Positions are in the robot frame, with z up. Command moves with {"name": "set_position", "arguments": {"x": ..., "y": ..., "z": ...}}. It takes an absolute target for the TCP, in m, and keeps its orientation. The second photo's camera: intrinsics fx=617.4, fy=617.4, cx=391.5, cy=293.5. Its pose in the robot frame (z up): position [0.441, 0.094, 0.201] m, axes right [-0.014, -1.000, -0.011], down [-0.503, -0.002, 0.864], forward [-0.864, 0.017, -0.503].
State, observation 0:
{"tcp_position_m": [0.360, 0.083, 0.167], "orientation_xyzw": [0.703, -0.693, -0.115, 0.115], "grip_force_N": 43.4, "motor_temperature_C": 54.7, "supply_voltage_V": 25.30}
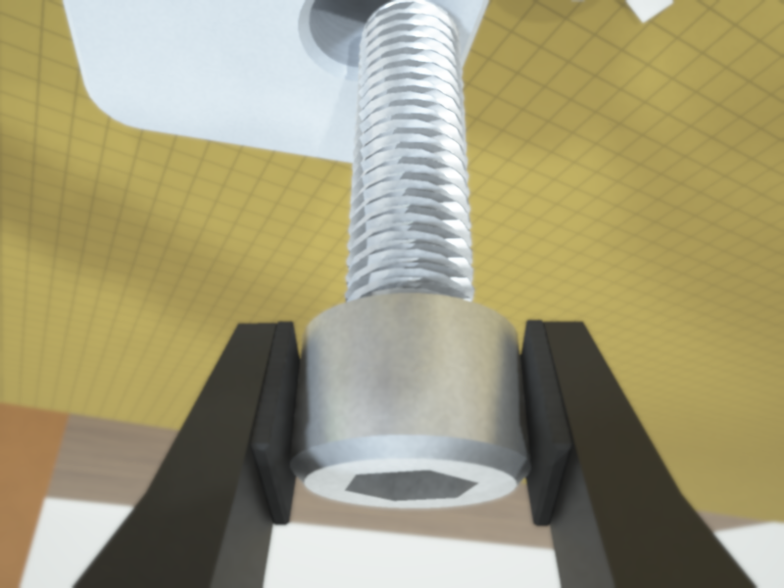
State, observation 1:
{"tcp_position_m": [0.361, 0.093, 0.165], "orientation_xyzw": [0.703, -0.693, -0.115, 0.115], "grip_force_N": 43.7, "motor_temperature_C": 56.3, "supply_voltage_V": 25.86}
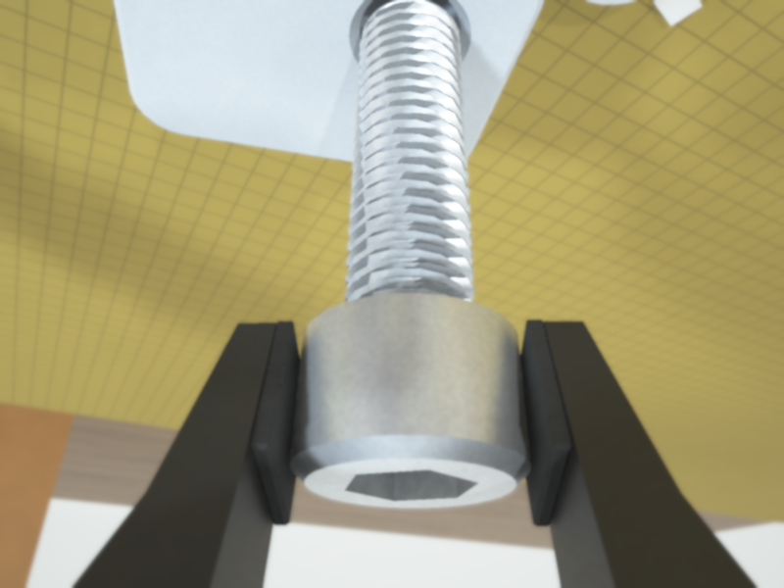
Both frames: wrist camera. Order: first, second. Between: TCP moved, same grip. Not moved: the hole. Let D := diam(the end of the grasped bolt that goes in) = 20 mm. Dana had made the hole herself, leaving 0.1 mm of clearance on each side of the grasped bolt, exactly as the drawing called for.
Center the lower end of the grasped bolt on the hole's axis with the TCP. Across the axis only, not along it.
{"name": "set_position", "arguments": {"x": 0.361, "y": 0.093, "z": 0.165}}
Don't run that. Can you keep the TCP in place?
{"name": "set_position", "arguments": {"x": 0.361, "y": 0.093, "z": 0.165}}
